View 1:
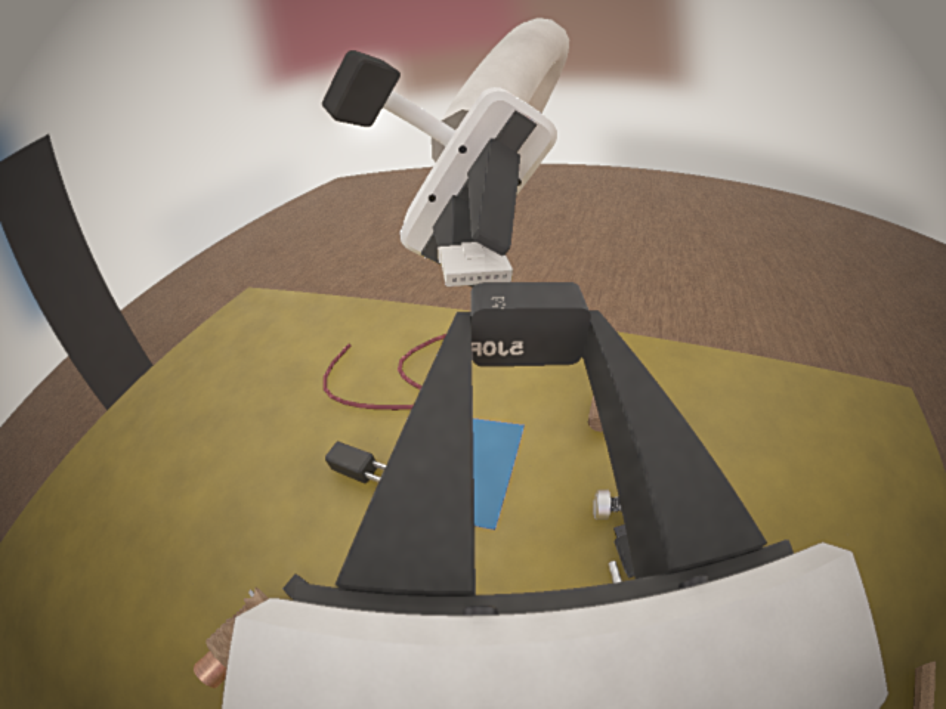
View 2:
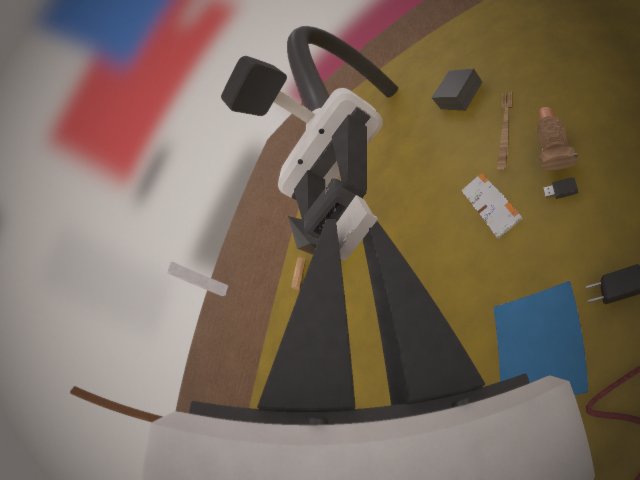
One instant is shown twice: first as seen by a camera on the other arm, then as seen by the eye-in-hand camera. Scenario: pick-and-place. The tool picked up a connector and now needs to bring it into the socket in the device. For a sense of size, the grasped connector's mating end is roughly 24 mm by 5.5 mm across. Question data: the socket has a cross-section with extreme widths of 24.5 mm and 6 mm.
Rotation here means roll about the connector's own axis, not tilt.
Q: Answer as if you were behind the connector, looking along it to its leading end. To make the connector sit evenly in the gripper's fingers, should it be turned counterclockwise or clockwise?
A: Counterclockwise

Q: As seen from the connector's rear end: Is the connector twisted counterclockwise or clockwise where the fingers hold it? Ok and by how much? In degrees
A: 30.7° clockwise

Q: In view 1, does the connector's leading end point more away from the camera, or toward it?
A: Toward

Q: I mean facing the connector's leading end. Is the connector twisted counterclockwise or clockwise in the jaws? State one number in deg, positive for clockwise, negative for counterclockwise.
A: -30.7
